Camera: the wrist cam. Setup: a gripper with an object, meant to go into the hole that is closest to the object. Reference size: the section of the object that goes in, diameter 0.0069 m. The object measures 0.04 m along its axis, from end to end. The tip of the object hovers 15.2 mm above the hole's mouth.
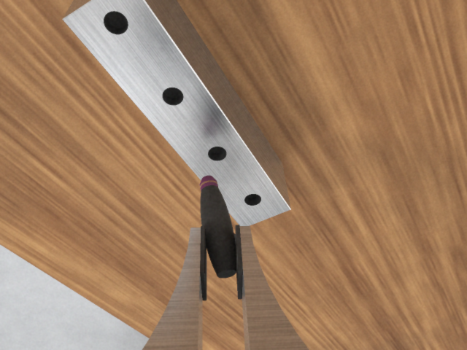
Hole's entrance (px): (217, 153)
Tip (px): (207, 179)
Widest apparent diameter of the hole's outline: 19 px
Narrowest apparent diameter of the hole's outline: 14 px
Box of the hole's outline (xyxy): [207, 146, 226, 160]
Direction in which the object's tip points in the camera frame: [-0.20, -0.79, 0.58]
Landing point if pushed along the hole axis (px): (207, 154)
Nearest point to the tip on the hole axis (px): (217, 178)
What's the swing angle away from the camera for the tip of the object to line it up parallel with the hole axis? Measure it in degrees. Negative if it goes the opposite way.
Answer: 10.6
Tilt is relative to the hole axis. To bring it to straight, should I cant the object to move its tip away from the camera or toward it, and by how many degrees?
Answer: Tip away from the camera, 10.6°
